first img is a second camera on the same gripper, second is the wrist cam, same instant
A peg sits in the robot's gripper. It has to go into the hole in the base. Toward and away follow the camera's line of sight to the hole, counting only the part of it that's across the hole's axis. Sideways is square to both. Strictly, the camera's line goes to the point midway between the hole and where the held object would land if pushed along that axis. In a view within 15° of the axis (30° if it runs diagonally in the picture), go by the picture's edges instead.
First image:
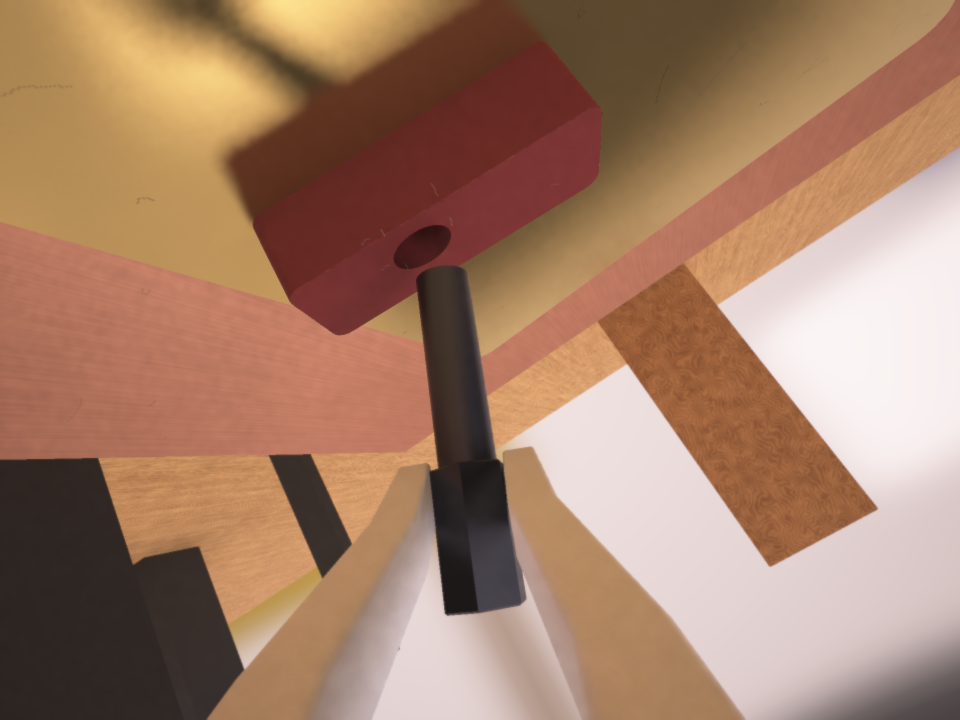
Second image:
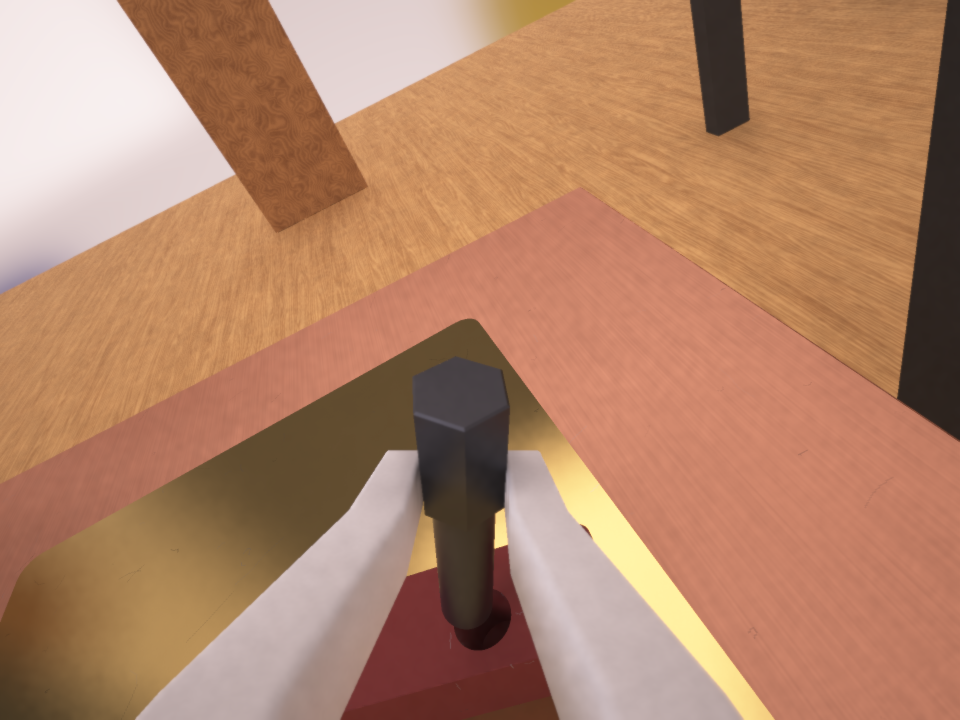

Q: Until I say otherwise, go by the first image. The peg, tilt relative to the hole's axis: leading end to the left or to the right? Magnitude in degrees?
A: right, 21°
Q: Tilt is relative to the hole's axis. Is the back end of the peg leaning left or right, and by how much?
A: Left, 21°
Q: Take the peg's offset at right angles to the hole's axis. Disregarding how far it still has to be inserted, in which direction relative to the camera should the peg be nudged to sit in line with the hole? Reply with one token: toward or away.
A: away
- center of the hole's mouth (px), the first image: (422,247)
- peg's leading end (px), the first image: (442,278)
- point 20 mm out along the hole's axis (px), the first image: (454,299)
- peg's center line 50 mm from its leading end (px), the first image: (464,445)
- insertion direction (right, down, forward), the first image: [-0.49, -0.81, 0.30]
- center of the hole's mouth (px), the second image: (482,618)
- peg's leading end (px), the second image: (466,603)
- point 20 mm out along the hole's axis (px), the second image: (457,588)
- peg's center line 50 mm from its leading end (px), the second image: (463,507)
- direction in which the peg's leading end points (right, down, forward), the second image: [0.00, 0.75, 0.66]
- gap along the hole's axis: 13 mm
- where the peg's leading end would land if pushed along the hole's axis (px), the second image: (482,621)
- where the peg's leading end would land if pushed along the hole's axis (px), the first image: (422,246)
